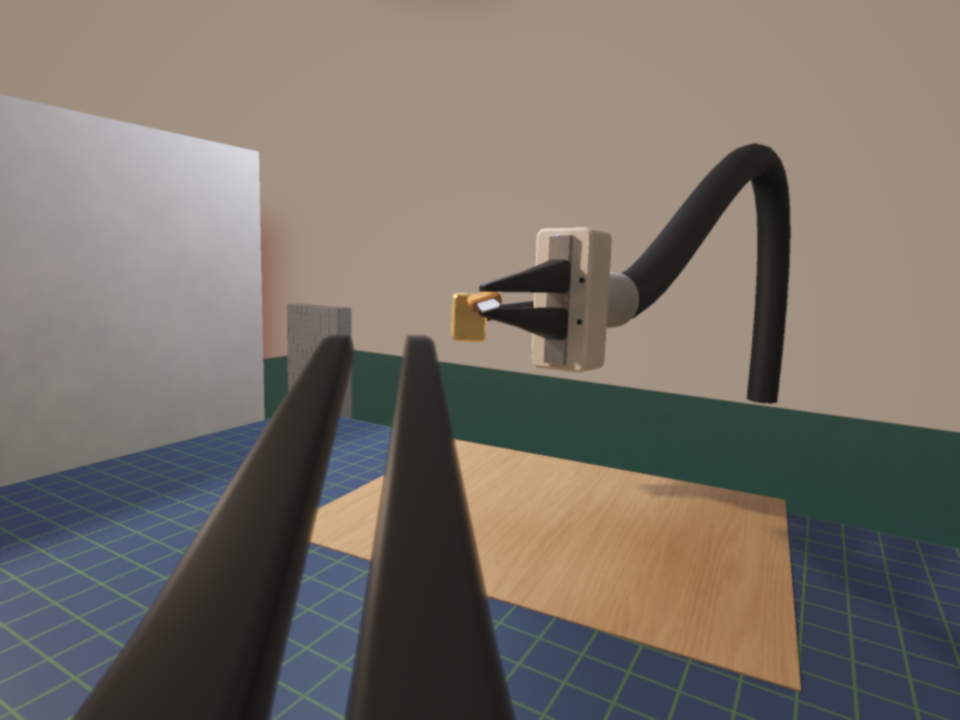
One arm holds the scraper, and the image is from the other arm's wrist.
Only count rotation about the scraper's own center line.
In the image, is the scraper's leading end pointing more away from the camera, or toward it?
toward
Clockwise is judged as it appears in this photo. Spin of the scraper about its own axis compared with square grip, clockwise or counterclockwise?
counterclockwise
